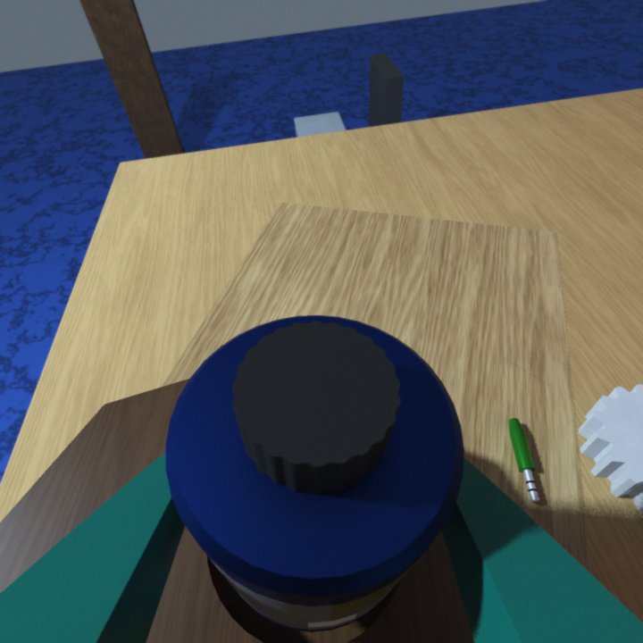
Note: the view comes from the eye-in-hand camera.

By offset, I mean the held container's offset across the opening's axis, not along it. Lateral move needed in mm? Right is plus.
-2.0 mm
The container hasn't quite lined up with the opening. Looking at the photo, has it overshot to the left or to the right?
It has overshot to the right.
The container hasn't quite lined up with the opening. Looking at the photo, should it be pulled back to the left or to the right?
It should be pulled back to the left.
